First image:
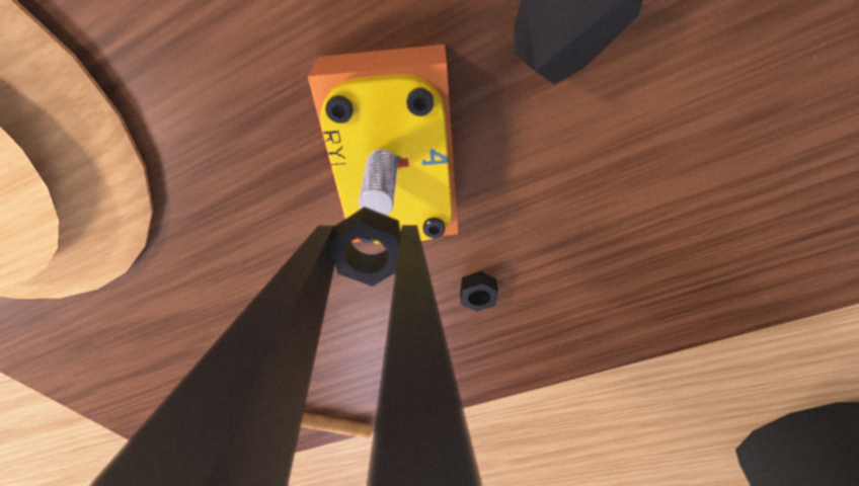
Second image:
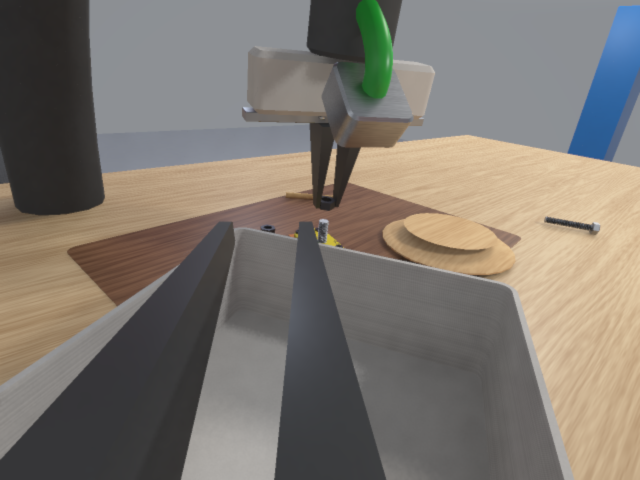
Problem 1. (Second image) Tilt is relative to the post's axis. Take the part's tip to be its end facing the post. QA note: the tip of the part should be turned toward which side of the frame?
Right
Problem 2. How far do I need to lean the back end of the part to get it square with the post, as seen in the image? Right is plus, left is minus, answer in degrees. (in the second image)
-3.5°
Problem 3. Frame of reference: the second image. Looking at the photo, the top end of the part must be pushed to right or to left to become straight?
left
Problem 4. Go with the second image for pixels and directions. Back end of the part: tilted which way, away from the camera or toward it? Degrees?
Toward the camera, 6.6°
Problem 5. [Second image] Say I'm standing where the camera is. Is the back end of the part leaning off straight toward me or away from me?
Toward
